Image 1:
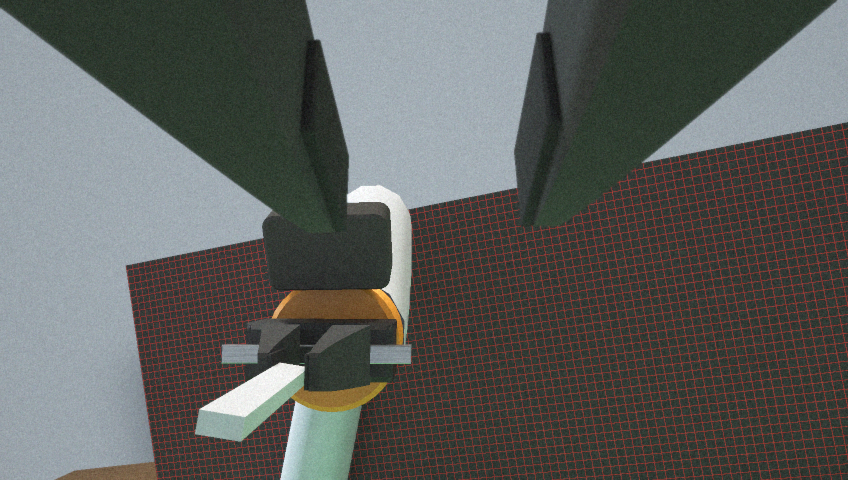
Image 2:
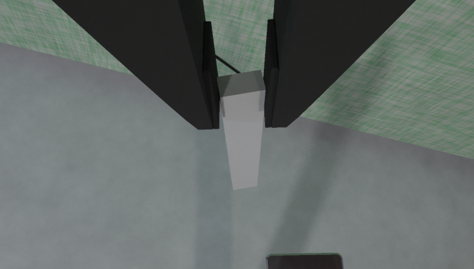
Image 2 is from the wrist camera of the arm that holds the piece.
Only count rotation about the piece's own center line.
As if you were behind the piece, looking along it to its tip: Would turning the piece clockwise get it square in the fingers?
yes
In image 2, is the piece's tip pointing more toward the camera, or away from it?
away
